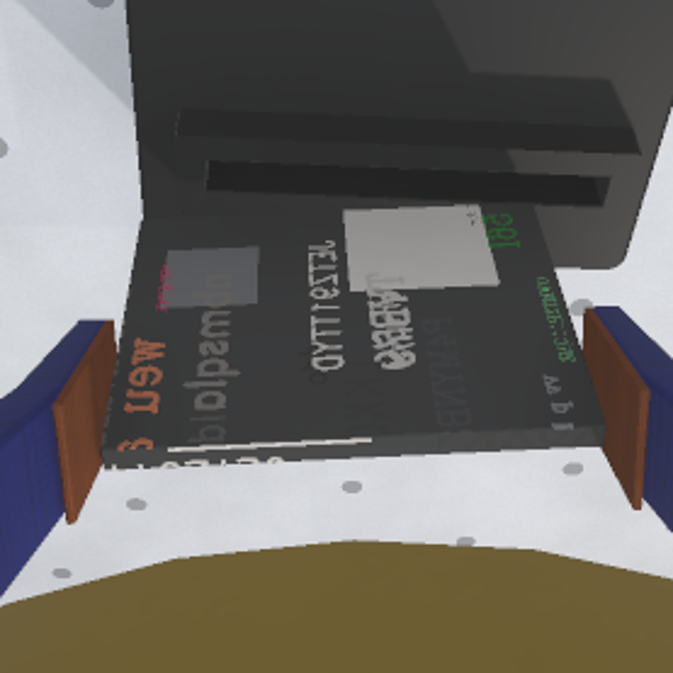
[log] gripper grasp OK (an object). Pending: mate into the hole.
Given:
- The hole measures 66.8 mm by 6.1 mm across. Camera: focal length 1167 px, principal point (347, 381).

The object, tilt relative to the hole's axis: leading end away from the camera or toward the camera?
away
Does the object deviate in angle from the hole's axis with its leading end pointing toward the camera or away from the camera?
away
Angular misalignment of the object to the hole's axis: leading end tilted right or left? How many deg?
left, 2°
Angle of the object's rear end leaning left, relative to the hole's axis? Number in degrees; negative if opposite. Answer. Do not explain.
-2
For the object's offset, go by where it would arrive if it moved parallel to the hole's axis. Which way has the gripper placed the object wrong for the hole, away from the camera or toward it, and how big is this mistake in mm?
Away from the camera, 3 mm.
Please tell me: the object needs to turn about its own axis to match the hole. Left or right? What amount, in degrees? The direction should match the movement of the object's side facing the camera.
right, 5°
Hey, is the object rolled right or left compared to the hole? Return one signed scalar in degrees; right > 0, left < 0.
-5
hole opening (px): (407, 184)
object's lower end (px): (337, 220)
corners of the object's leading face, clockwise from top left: (140, 219), (532, 201), (530, 221), (143, 238)
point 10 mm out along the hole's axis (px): (410, 222)
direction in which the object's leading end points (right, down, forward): [-0.05, -0.63, 0.78]
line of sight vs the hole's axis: 37°
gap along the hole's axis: 5 mm
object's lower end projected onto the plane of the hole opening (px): (337, 202)
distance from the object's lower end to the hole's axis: 12 mm
